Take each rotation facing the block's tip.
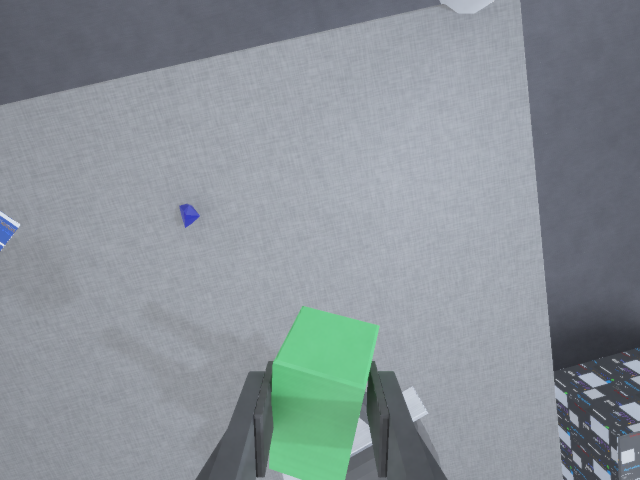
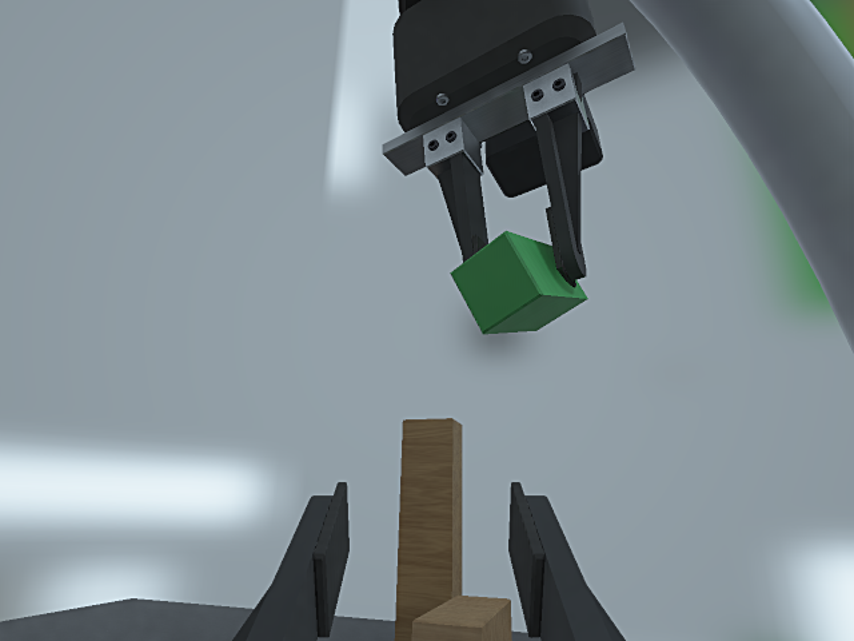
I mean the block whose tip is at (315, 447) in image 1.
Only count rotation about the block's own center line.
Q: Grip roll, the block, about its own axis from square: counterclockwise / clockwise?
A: Counterclockwise
